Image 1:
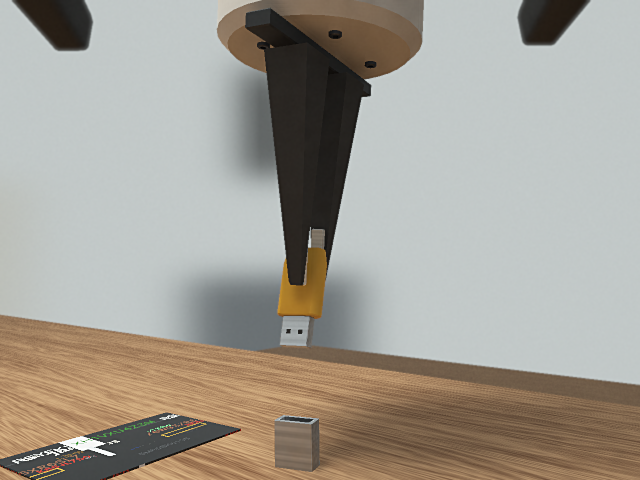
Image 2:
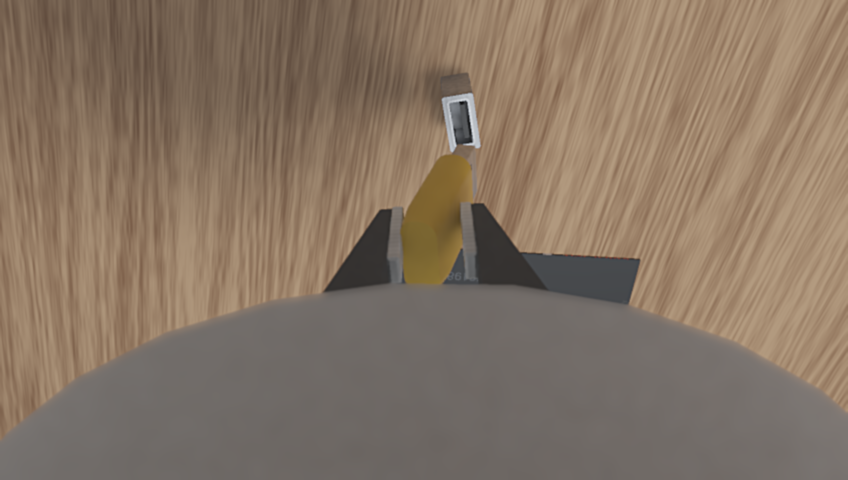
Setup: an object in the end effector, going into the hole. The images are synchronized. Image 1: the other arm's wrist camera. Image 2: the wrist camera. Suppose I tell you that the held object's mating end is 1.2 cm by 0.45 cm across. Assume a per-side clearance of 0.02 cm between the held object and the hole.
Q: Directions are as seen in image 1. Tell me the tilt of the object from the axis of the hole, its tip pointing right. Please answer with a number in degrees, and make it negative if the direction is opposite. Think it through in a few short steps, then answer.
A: Tip at (295, 347)
20 mm back along its center line: (301, 296)
If it were straight, that would be at (294, 295)
The difference has a component of 6.8 px right
At about 2.53 px/mm, that's 6.8 / 2.53 = 2.7 mm
Its tail end leans asin(2.7 / 20) = 8° that way, so its tip points left
Answer: -8

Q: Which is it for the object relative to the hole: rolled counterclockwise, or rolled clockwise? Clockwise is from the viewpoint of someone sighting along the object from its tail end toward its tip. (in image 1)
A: Clockwise

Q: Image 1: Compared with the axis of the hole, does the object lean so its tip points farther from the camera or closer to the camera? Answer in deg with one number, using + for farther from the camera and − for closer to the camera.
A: -15
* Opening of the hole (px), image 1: (296, 419)
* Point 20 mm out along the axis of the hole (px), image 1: (295, 367)
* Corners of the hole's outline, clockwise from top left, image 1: (279, 419), (284, 416), (314, 419), (309, 422)
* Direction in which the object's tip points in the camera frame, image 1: [-0.11, 0.95, -0.30]
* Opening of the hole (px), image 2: (461, 123)
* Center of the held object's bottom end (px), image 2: (467, 167)
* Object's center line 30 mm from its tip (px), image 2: (433, 233)
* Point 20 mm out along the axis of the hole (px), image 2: (465, 153)
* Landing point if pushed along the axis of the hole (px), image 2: (461, 123)
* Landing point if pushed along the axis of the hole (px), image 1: (296, 419)
